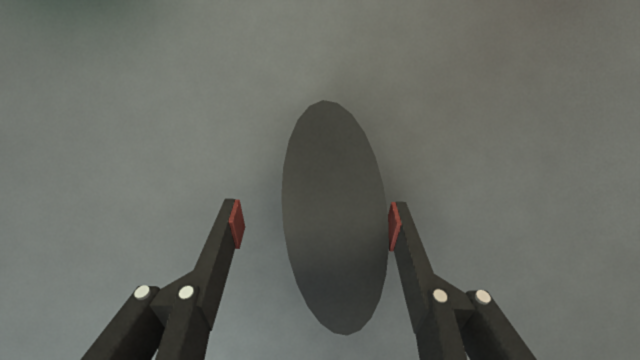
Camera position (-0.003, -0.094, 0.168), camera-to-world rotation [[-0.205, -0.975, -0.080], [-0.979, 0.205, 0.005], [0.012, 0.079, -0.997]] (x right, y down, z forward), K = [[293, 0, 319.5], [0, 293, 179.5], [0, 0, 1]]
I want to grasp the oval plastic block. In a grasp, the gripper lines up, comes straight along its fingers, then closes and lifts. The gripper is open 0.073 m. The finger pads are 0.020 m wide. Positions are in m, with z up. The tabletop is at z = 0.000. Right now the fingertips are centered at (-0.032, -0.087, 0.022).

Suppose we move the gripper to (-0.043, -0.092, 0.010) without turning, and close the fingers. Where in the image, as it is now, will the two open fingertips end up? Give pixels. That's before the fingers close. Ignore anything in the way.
(262, 226) and (395, 229)

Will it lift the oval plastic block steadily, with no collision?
Yes

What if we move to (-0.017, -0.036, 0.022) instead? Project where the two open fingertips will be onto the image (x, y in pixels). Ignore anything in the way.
(137, 206) and (283, 208)
